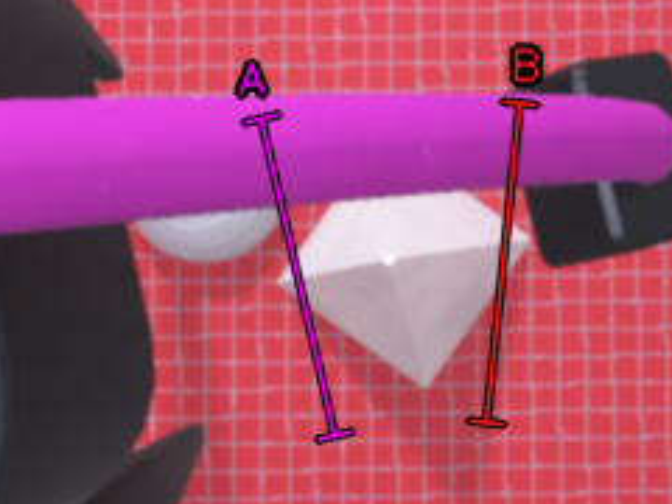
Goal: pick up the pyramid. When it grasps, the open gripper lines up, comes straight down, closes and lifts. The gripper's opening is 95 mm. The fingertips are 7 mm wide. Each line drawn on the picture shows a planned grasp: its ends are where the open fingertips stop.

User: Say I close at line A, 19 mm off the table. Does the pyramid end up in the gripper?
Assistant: No
